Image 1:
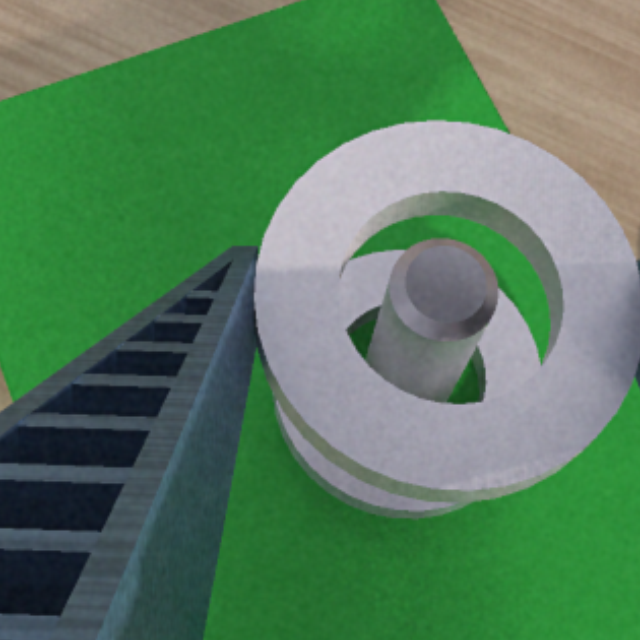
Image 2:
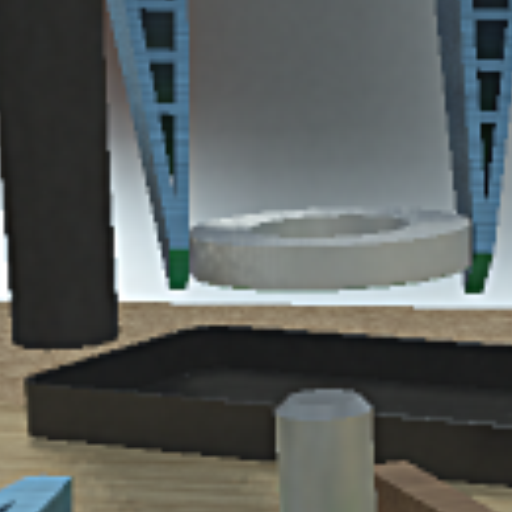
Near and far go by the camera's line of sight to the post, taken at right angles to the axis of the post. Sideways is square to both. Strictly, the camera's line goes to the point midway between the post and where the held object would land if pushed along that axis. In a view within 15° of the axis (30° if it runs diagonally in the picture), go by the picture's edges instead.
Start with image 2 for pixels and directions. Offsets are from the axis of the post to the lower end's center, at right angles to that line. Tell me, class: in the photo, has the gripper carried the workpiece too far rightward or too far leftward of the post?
It has carried it too far rightward.

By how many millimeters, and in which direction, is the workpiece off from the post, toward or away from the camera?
12 mm away from the camera

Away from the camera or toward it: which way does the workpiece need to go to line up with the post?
toward
